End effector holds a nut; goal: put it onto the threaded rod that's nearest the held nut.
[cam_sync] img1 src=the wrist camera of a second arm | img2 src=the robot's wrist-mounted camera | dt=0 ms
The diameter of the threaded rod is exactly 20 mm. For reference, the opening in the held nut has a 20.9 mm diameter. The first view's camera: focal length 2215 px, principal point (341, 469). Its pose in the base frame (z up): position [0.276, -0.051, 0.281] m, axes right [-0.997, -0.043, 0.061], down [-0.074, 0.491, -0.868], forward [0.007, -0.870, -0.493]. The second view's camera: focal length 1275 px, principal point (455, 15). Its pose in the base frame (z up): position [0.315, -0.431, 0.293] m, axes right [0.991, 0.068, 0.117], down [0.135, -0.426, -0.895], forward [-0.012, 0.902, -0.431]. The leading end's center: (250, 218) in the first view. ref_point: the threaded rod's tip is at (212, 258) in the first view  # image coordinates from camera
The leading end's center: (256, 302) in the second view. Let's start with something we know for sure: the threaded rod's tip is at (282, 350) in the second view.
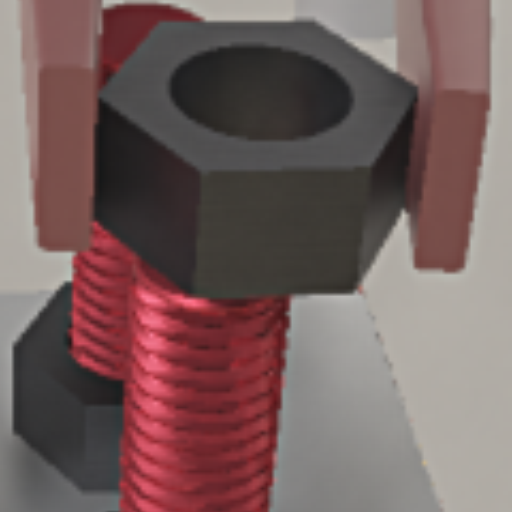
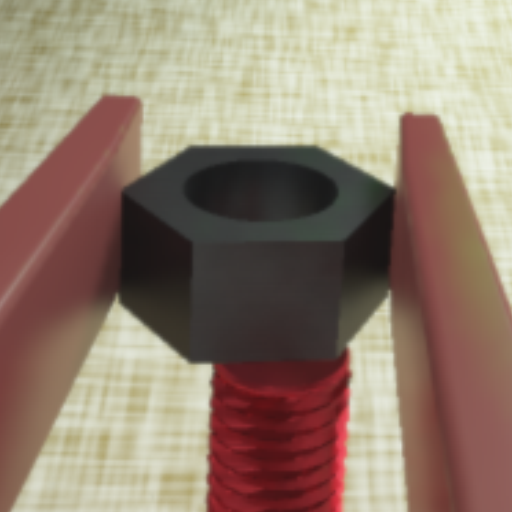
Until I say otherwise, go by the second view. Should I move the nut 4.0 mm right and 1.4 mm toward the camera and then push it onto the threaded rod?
Yes. It's already straight, so go ahead.
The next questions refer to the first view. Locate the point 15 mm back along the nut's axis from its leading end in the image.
(259, 107)
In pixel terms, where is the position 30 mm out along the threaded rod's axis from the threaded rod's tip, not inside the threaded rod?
(228, 32)
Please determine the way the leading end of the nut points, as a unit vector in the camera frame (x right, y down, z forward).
[-0.09, 0.76, 0.64]
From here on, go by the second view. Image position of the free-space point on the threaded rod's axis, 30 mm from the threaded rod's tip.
(293, 152)
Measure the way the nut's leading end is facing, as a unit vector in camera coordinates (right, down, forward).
[-0.08, 0.96, 0.26]
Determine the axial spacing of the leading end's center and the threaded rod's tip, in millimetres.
6.7 mm
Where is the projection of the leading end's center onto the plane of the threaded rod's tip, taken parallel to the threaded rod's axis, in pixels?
(254, 344)
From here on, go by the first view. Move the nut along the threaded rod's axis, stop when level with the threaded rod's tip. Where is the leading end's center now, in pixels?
(246, 265)
